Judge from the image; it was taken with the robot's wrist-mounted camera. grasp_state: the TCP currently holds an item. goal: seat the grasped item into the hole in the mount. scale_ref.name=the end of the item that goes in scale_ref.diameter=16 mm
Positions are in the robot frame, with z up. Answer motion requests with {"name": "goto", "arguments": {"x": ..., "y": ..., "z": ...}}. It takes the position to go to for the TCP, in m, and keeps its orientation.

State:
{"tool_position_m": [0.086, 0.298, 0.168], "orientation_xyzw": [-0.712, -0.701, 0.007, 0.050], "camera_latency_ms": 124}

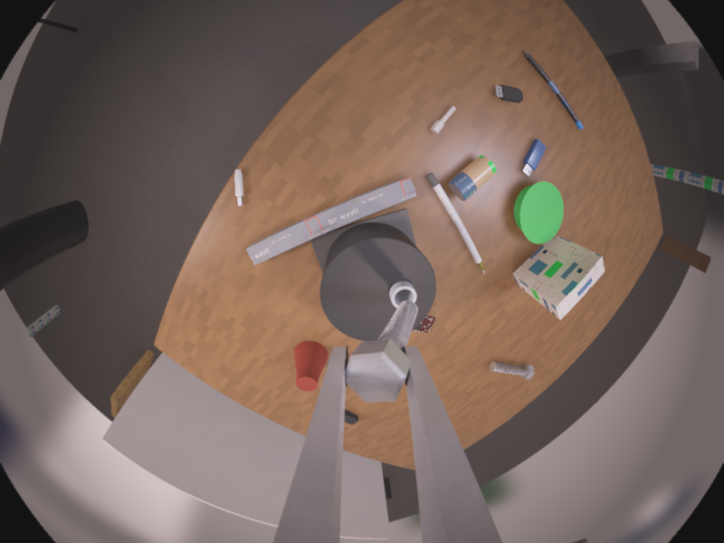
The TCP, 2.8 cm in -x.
{"name": "goto", "arguments": {"x": 0.058, "y": 0.298, "z": 0.168}}
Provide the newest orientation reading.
[-0.712, -0.701, 0.007, 0.050]
